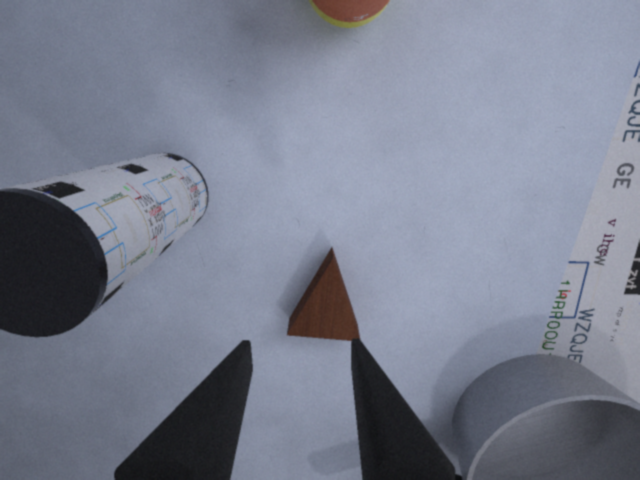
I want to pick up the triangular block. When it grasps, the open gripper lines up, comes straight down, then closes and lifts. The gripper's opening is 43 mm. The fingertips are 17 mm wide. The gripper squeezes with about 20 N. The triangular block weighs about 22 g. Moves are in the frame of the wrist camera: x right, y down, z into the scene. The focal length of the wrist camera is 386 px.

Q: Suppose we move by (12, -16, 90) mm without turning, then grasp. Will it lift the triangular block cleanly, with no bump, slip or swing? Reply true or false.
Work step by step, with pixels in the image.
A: Open fingertips: (294, 290) and (358, 289)
Their height above the table: 20 mm
Way in: clear.
The fingers overlap it by 4 mm from their tips.
Width at the pads: 27 mm
Once gripped, the pads press on it about 25° from head-on.
Weight: about 22 g
Center of mass: (326, 304), 14 mm horizontally from the middle of where it's gripped
The pads can hold that.
Answer: true
